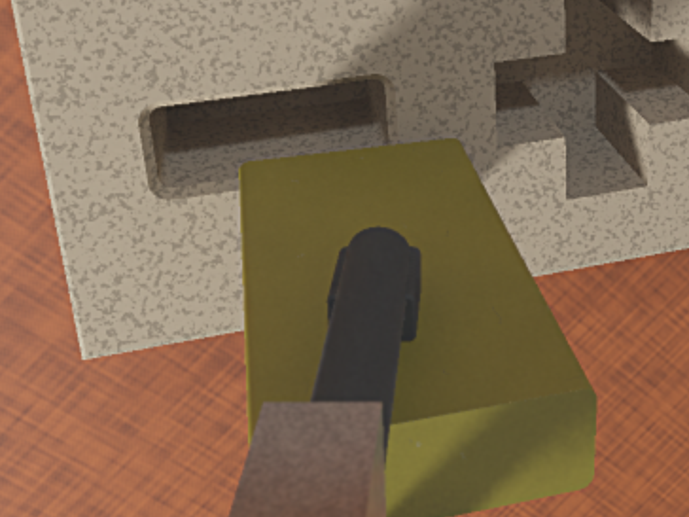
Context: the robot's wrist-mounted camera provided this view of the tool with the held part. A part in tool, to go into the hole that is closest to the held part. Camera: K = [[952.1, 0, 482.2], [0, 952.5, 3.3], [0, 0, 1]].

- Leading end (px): (354, 186)
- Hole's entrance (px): (274, 136)
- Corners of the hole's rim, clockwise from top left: (146, 111), (385, 80), (391, 159), (159, 194)
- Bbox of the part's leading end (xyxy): [237, 136, 462, 237]
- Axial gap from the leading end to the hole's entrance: 2.7 mm
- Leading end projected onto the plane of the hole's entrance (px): (353, 180)
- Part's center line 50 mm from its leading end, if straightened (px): (390, 317)
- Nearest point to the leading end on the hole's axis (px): (274, 141)
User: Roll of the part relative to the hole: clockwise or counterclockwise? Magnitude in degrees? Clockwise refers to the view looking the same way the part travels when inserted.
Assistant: Clockwise, 2°
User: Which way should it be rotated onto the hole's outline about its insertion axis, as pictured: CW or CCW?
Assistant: CCW
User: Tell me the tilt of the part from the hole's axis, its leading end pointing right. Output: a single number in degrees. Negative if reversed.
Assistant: 0
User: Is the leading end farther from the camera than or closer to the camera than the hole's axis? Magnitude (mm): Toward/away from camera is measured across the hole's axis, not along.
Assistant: Farther, 15.2 mm
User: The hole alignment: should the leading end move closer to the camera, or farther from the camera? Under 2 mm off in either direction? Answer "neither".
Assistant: Closer
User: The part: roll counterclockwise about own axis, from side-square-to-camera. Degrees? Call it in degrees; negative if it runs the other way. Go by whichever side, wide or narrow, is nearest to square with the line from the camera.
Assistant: -11
